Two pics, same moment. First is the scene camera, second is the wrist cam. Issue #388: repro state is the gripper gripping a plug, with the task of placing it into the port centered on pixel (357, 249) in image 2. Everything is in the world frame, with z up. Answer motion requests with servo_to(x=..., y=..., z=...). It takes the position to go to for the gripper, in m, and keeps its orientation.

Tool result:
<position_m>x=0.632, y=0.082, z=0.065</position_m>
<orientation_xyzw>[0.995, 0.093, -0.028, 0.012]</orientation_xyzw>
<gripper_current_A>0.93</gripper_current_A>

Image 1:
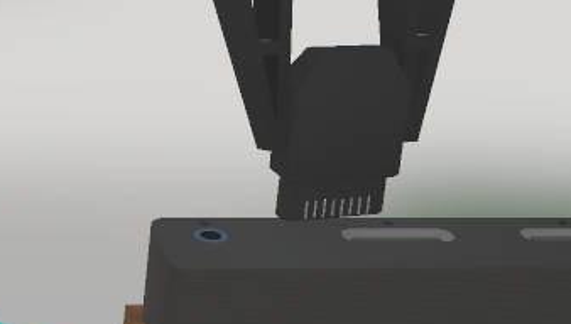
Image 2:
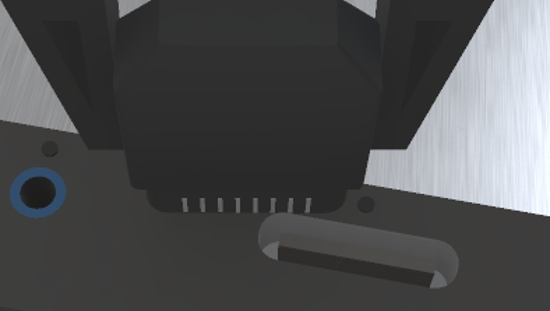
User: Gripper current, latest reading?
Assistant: 0.93 A

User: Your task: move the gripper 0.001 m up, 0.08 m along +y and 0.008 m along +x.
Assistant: servo_to(x=0.640, y=0.162, z=0.066)
